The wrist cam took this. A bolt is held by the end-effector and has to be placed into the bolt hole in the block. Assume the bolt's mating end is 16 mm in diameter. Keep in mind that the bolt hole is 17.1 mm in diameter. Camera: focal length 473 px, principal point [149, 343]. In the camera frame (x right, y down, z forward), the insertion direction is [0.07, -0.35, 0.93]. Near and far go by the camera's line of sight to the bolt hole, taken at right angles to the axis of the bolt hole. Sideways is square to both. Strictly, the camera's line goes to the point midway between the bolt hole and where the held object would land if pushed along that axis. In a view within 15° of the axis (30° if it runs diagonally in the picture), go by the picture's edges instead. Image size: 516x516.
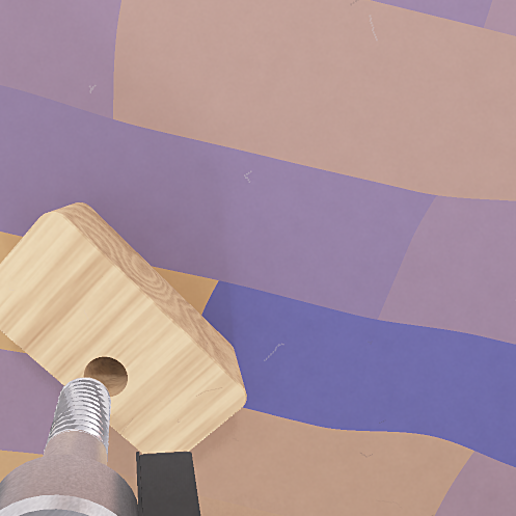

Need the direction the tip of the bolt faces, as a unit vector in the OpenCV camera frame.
[-0.05, -0.35, 0.93]

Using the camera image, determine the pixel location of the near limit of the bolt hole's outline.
[113, 358]

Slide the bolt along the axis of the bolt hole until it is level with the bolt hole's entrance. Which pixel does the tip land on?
[103, 355]

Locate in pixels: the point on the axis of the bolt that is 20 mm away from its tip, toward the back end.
[79, 433]

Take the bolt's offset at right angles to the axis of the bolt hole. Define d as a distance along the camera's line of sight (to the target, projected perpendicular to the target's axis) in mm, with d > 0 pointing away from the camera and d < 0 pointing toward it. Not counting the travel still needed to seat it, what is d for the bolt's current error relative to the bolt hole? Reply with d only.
-8.2

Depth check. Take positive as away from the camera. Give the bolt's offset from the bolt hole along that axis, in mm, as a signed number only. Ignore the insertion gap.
-8.2

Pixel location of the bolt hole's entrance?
[105, 377]

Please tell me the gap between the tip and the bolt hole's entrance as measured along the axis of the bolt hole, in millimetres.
35.9

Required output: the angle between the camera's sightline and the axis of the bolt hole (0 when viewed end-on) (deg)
26

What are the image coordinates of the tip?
[85, 399]

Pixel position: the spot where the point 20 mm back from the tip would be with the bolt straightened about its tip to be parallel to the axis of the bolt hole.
[71, 433]

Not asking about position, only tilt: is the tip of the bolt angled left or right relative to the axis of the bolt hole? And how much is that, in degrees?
6° left

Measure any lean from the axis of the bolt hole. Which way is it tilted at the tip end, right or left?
left

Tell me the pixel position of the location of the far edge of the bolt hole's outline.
[98, 395]
